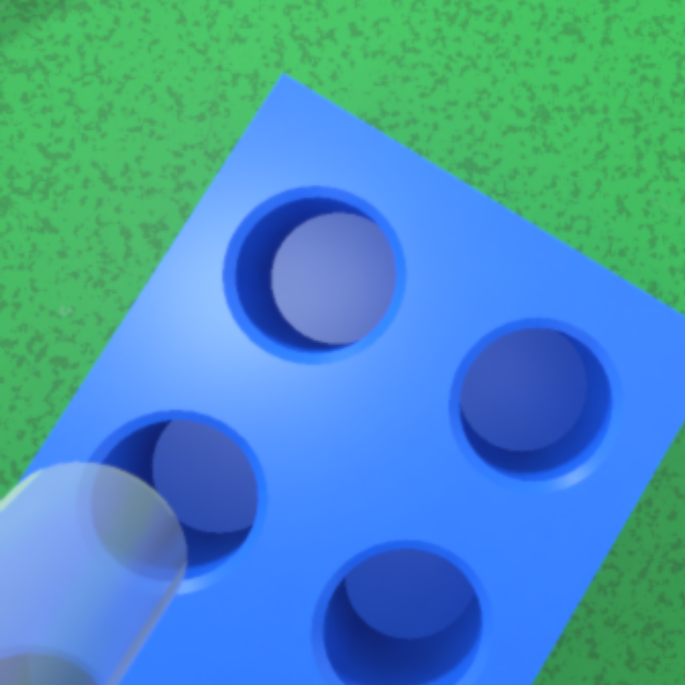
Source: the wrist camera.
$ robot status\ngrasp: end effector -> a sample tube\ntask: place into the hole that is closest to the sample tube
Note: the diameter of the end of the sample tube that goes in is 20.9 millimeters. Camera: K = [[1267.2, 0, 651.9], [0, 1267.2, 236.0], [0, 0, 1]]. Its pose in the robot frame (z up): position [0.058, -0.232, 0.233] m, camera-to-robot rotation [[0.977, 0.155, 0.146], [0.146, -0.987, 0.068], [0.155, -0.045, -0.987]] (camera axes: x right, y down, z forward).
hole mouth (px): (172, 502)
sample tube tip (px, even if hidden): (95, 543)
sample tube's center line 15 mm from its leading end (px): (33, 621)
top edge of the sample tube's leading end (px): (84, 466)
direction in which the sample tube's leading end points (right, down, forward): [-0.01, -0.28, 0.96]
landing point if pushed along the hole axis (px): (175, 487)
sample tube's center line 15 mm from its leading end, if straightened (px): (53, 572)
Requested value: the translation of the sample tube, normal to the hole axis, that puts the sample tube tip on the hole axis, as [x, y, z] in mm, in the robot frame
[0.0, -2.0, 0.0]
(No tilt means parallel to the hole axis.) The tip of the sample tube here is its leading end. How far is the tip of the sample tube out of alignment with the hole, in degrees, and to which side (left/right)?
8 degrees, right
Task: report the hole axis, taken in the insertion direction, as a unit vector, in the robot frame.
[0.00, 0.00, -1.00]
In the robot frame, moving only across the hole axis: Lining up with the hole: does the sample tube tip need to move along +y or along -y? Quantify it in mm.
-y, 2.0 mm
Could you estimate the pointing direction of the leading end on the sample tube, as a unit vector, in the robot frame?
[0.09, 0.34, -0.94]
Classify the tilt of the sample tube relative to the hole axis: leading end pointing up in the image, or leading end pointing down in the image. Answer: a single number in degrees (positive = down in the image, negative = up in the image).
-19
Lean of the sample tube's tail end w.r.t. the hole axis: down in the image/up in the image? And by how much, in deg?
down, 19°
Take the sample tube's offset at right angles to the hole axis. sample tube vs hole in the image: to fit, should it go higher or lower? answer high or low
low
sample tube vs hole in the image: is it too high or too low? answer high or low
high
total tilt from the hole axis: 21°
